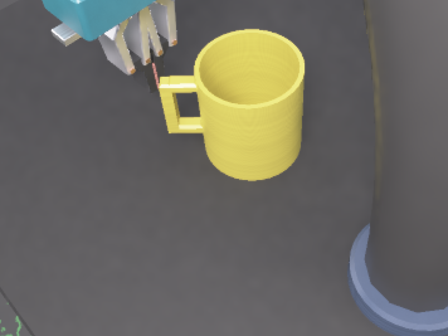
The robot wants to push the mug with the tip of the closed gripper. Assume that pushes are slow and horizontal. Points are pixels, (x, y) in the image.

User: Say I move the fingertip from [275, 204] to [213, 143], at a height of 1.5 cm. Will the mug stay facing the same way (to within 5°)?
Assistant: No.
